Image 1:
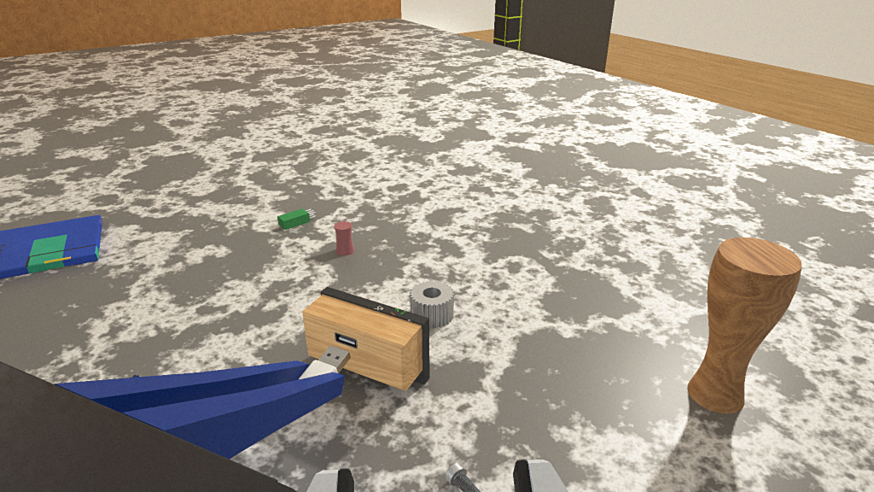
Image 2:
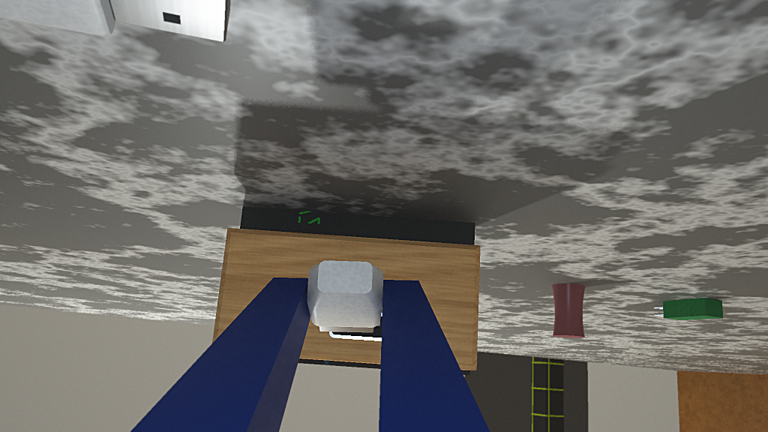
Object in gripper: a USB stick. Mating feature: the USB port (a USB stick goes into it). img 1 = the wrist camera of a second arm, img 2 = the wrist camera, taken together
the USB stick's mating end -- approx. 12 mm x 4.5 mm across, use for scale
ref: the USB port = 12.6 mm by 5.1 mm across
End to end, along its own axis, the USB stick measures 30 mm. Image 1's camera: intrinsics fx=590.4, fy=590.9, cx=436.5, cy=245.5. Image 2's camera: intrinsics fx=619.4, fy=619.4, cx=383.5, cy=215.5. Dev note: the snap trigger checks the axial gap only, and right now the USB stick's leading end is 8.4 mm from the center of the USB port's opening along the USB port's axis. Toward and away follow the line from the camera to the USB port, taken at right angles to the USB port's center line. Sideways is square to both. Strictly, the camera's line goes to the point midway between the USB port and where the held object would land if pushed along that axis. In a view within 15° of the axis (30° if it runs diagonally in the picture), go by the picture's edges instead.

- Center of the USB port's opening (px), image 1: (345, 340)
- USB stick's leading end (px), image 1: (340, 351)
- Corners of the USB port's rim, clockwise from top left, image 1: (335, 333), (355, 340), (356, 347), (336, 340)
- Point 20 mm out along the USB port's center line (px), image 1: (322, 363)
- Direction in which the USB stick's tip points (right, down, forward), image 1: [0.46, -0.59, 0.66]
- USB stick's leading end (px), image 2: (346, 322)
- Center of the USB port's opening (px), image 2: (359, 325)
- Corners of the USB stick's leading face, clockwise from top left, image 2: (320, 311), (374, 313), (373, 333), (319, 331)
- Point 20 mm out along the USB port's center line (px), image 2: (357, 318)
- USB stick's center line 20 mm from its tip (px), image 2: (345, 294)
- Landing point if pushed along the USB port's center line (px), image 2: (348, 325)
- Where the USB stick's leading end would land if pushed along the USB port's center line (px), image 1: (350, 341)
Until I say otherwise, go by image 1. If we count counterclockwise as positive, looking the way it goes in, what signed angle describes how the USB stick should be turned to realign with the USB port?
-2.7°
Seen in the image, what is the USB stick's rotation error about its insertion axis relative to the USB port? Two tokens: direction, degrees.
anticlockwise 2.7
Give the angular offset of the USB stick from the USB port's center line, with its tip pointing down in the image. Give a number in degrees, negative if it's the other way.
-5.9
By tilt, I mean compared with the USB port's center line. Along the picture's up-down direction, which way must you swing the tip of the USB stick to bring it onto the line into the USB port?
Downward
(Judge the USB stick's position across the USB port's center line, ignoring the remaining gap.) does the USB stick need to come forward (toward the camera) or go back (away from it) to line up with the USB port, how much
back, 2 mm
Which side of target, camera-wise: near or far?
Near.
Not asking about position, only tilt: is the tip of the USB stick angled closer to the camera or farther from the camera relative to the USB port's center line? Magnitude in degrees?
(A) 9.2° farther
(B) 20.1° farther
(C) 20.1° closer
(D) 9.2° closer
D
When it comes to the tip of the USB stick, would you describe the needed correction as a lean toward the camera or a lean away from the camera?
Away
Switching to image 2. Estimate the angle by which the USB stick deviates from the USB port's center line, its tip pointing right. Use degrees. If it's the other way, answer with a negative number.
-1.6
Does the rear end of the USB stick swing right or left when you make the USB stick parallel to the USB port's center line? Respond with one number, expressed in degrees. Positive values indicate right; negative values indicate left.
-1.6
